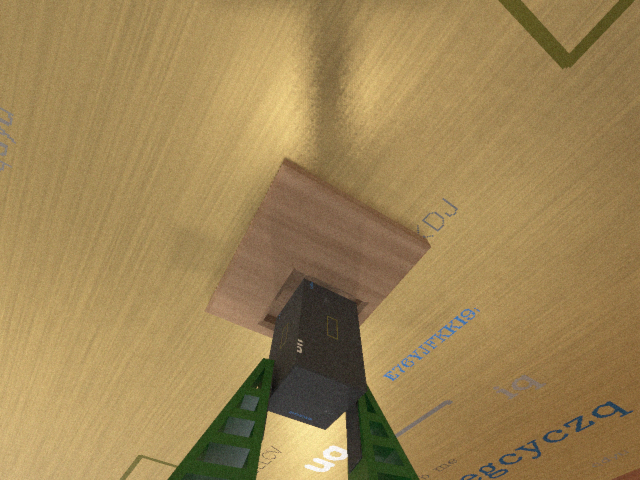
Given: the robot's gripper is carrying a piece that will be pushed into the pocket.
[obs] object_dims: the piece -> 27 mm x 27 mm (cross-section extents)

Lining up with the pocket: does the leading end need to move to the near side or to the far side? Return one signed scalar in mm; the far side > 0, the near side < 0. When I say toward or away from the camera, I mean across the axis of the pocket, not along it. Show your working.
Leading end at (315, 309), pocket at (311, 313)
Gap along the axis ≈ 0.2 mm
Pushed straight in, it lands at (315, 309)
Its miss has a component of 4.7 px to the near side
Scale that way ≈ 1.61 px/mm
Offset = 4.7 / 1.61 = 2.9 mm
Answer: +2.9

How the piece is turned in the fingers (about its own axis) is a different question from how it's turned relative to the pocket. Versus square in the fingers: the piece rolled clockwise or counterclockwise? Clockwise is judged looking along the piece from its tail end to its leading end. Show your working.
Across its leading end, its midline runs from (290, 298) to (339, 320)
Square in the fingers, that would run from (288, 302) to (342, 316)
So it's rolled about 12° clockwise
Answer: clockwise

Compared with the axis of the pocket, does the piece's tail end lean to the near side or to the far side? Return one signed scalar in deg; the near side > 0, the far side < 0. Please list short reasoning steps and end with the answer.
Leading end at (315, 309)
30 mm back along its center line: (313, 364)
If it were straight, that would be at (313, 364)
The difference has a component of 0.3 px to the near side
At about 1.74 px/mm, that's 0.3 / 1.74 = 0.2 mm
Its tail end leans asin(0.2 / 30) = 0° that way
Answer: 0
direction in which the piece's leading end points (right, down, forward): [0.00, -0.50, 0.86]
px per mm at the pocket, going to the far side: 1.6
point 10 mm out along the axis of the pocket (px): (310, 329)
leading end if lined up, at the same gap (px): (311, 314)
